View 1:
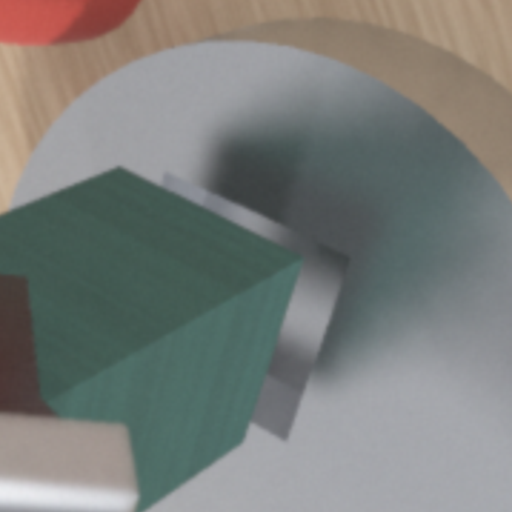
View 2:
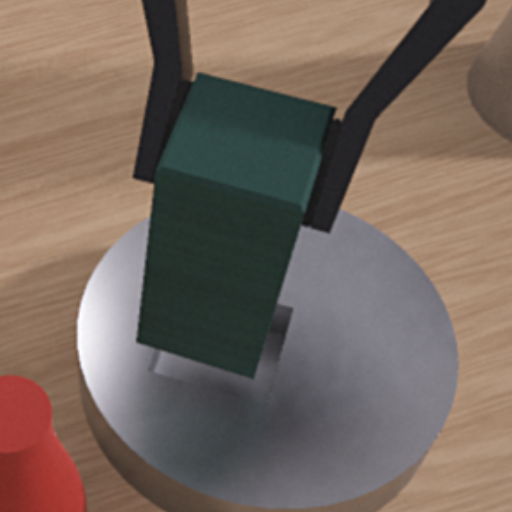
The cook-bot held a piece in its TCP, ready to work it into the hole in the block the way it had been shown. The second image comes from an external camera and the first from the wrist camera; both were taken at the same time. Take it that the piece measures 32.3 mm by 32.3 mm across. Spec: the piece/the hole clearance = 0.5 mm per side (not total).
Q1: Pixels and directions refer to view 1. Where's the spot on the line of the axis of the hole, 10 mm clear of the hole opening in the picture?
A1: (189, 327)

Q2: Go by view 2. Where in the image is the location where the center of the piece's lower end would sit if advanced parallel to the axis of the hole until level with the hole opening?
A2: (206, 337)

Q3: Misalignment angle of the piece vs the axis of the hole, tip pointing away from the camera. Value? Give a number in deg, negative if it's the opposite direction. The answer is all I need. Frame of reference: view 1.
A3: -1

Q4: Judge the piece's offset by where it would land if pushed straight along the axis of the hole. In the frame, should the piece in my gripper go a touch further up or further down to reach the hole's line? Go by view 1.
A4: down

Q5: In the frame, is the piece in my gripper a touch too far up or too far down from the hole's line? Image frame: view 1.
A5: up

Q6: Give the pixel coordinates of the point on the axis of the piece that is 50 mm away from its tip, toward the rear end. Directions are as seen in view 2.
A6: (235, 198)

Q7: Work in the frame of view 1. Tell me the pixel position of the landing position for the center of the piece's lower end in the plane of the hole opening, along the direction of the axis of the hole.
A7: (227, 282)

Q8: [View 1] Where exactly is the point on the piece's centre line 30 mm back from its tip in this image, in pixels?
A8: (58, 373)

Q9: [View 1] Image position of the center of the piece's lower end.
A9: (187, 303)

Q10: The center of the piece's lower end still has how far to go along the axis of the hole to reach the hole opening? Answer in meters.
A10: 0.011 m

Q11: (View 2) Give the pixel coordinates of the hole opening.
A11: (222, 338)

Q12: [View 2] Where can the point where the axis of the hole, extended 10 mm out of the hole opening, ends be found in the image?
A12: (226, 319)

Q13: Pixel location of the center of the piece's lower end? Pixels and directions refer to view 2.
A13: (210, 315)

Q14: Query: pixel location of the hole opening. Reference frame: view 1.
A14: (226, 308)

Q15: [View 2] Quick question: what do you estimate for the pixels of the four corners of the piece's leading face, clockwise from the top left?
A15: (173, 258), (277, 288), (249, 376), (141, 342)
